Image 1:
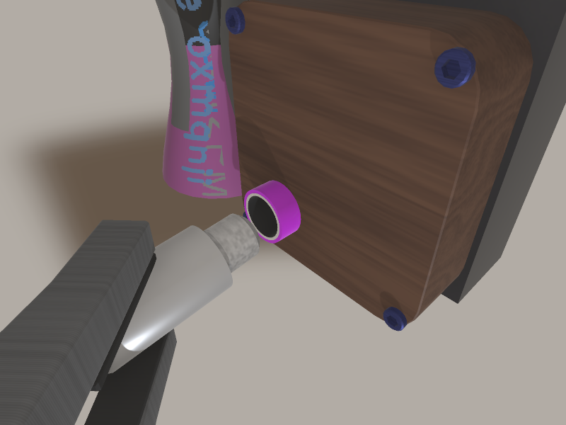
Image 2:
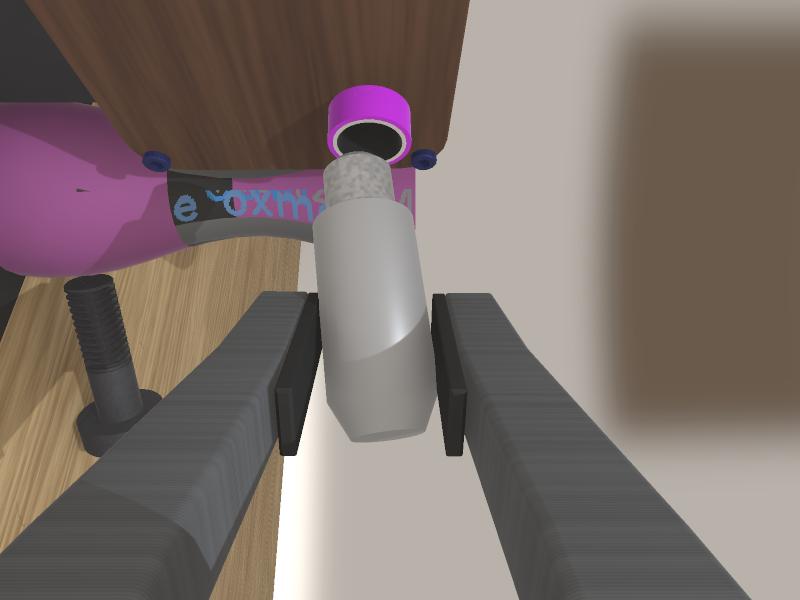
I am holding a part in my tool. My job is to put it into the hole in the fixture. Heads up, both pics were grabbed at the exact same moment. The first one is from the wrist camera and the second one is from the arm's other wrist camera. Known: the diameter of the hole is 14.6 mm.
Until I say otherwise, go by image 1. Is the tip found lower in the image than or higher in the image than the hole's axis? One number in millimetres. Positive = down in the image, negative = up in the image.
1.8
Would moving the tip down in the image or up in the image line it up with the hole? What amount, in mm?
Up, 1.8 mm
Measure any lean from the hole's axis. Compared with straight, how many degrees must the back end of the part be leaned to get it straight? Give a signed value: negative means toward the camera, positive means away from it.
-4°
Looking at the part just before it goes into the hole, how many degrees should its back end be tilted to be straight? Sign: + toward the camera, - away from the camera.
+4°
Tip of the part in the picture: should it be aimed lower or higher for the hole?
lower
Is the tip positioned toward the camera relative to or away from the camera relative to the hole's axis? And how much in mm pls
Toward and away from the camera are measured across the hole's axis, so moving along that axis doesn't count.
Toward, 5.8 mm
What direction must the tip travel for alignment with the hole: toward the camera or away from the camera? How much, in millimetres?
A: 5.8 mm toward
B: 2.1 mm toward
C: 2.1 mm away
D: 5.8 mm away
D
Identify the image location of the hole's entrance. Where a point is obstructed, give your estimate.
(262, 217)
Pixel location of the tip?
(249, 230)
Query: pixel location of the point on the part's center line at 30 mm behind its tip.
(159, 290)
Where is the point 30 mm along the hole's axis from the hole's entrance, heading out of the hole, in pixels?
(179, 261)
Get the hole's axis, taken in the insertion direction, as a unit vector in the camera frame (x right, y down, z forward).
[0.73, -0.40, 0.55]
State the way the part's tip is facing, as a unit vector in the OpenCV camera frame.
[0.73, -0.49, 0.48]
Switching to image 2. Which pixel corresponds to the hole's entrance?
(369, 143)
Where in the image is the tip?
(356, 165)
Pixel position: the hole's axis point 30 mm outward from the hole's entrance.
(370, 266)
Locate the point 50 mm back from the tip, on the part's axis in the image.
(384, 404)
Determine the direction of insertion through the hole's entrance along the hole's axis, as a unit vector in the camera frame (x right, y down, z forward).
[-0.02, -0.93, 0.36]
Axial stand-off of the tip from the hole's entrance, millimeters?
9.5 mm
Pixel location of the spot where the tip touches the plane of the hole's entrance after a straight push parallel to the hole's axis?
(356, 128)
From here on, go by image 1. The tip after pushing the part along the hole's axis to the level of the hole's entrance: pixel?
(273, 217)
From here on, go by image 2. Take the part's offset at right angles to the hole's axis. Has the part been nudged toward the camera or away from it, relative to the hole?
Toward it
